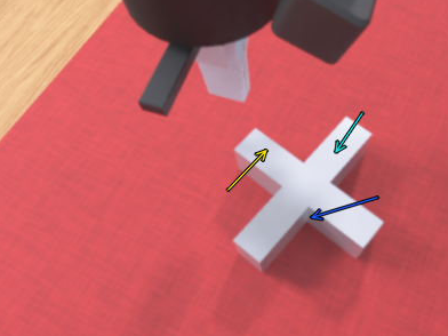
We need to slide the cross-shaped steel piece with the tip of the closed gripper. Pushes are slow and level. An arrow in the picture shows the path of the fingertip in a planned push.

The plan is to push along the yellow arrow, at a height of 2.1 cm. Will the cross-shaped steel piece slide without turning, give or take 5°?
No
